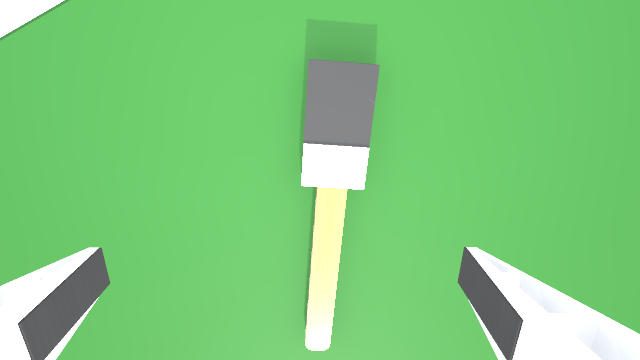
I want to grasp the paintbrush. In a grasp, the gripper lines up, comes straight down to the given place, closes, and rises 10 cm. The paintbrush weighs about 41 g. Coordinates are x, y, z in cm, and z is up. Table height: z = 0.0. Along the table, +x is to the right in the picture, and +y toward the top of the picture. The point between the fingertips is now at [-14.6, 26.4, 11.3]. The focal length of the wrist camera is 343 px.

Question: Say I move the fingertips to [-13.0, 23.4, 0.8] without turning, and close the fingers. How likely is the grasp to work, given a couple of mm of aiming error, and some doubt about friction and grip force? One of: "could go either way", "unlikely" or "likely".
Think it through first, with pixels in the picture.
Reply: Open fingertips: [239, 206] and [411, 207]
Their height above the table: 0.8 cm
Way in: clear.
The fingers overlap it by 0.4 cm from their tips.
Width at the pads: 1.8 cm
Once gripped, the pads press on it head-on.
Weight: about 41 g
Center of mass: [330, 200], 0.4 cm horizontally from the middle of where it's gripped
The pads can hold that.
Answer: likely

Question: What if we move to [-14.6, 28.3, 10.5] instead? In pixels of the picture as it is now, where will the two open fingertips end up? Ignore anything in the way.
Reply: [107, 199] and [458, 199]

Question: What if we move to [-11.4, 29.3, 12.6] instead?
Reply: [184, 192] and [625, 193]

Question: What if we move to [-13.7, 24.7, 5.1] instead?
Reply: [204, 219] and [423, 219]

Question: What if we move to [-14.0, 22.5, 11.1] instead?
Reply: [151, 355] and [457, 352]

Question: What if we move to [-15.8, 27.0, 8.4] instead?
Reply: [113, 206] and [400, 206]

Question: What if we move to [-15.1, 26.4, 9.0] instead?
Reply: [129, 229] and [423, 229]
